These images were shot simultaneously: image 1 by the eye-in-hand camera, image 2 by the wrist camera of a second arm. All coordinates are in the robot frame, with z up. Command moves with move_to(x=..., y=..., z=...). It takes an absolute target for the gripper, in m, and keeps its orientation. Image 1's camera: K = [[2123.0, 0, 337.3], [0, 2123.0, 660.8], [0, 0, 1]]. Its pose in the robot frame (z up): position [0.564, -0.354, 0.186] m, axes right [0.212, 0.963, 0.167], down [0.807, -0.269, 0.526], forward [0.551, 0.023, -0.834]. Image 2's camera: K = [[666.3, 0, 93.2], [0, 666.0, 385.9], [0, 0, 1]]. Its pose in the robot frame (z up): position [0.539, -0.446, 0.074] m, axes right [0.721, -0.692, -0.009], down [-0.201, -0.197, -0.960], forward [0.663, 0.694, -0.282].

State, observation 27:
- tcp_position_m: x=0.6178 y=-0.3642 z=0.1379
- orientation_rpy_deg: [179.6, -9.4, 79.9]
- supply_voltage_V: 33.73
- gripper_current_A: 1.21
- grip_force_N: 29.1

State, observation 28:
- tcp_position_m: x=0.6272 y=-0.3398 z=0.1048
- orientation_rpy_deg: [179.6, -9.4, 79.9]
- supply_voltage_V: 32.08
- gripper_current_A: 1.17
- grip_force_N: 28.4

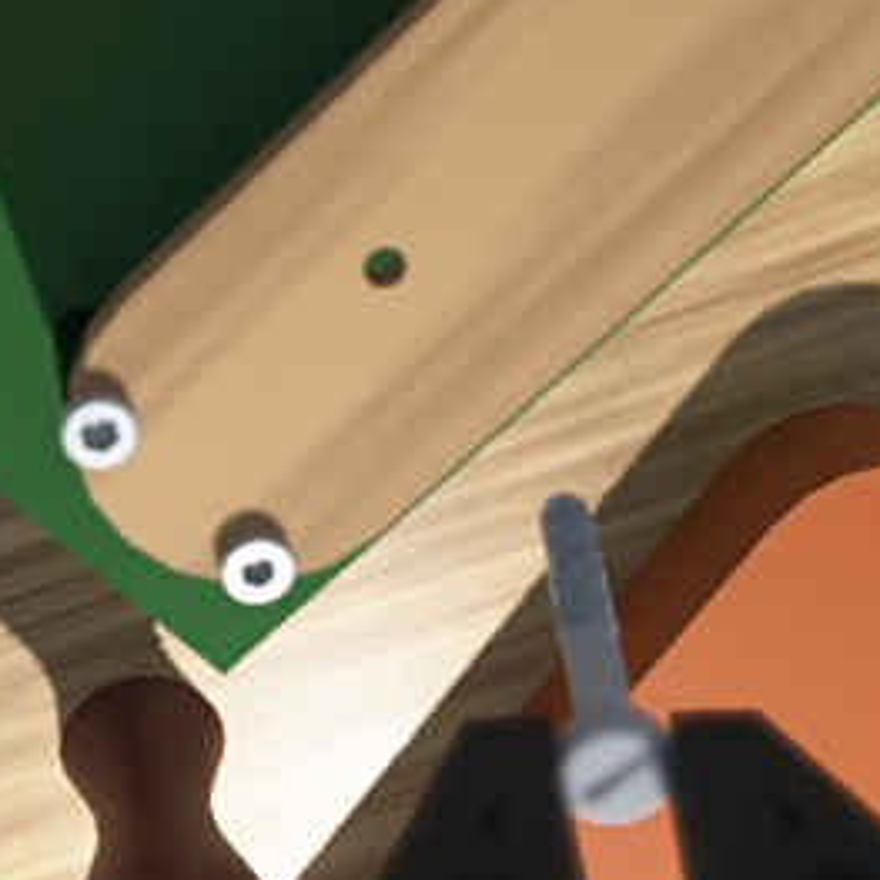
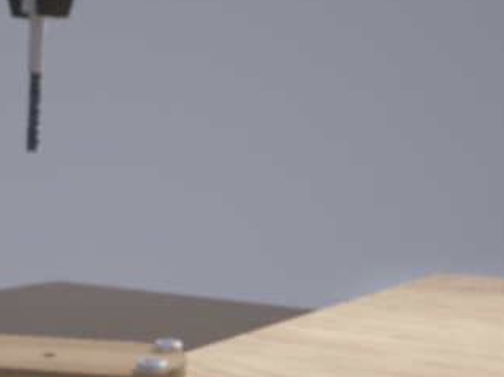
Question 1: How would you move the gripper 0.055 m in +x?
move_to(x=0.6822, y=-0.3398, z=0.1048)
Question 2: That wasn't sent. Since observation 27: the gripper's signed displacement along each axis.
x=0.0094 y=0.0244 z=-0.0331
